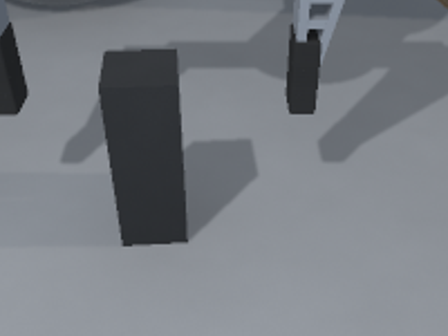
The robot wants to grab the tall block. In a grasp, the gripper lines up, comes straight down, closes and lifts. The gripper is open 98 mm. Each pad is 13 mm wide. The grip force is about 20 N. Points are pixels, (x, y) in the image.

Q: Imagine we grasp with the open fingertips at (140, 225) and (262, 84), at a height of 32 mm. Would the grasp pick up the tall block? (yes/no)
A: no
